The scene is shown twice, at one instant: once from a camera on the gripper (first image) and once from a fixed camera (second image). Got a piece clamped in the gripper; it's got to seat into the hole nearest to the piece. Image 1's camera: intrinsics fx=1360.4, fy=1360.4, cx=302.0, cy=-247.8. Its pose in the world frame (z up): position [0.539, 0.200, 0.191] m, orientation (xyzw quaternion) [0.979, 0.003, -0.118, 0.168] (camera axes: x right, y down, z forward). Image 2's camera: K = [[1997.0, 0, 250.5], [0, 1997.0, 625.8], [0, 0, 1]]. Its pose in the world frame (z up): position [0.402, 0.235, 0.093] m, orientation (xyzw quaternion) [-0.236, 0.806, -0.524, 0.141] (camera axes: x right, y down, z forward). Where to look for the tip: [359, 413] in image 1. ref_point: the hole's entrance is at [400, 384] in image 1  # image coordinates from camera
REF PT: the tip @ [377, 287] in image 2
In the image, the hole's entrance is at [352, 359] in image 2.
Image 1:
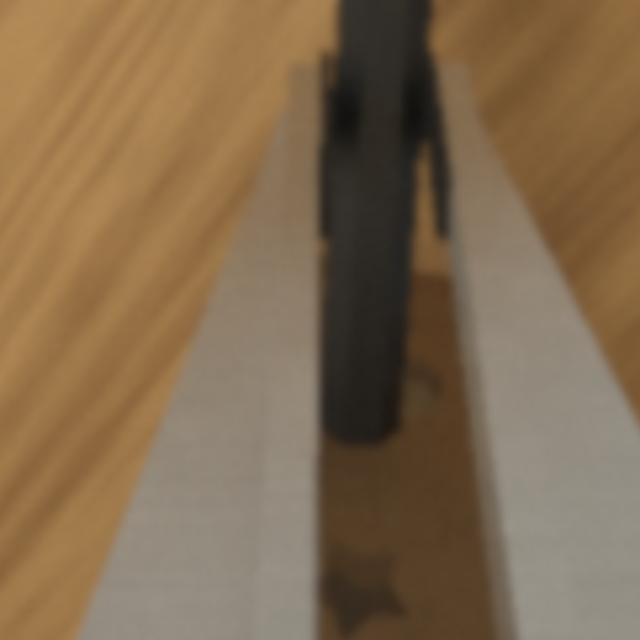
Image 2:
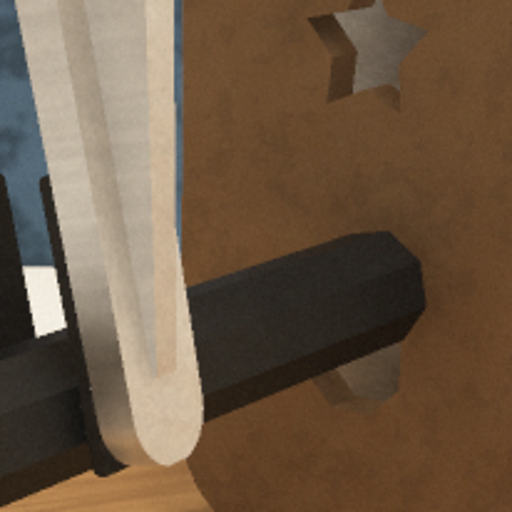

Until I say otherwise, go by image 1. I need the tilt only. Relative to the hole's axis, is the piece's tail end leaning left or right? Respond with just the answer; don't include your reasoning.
right

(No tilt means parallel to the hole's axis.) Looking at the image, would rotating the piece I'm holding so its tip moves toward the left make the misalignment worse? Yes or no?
Yes

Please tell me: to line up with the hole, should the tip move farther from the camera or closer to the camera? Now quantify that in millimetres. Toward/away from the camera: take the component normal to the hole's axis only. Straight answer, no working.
9.0 mm farther

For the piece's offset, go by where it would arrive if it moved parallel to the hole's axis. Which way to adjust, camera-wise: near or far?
Far.
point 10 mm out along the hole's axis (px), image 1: [401, 333]
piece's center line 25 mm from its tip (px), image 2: [246, 335]
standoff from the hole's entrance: 3.1 mm
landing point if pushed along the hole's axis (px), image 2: [391, 281]
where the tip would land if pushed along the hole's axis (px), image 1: [359, 429]
